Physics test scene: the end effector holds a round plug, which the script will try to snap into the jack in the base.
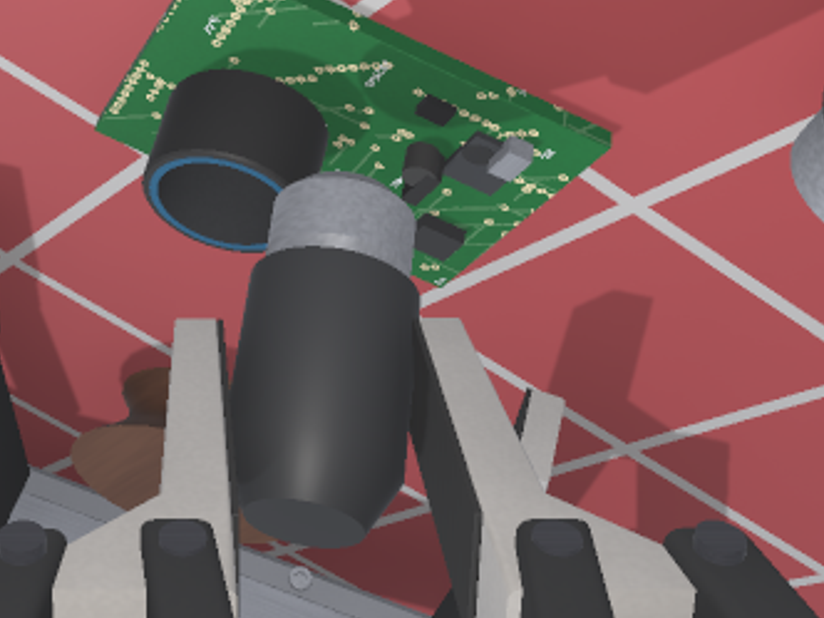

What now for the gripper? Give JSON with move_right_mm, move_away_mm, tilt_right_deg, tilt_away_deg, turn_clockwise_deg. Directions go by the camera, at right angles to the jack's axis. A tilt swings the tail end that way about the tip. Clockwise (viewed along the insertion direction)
{"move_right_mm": -16.1, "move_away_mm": 10.9, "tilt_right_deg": -4, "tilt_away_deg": -2, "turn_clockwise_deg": 0}
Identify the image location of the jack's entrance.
(223, 204)
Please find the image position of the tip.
(346, 198)
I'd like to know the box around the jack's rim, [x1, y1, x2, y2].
[157, 162, 290, 244]
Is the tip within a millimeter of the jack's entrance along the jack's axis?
Yes
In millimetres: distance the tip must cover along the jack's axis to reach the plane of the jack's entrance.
0.7 mm
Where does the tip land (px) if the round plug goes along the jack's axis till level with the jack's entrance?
(347, 194)
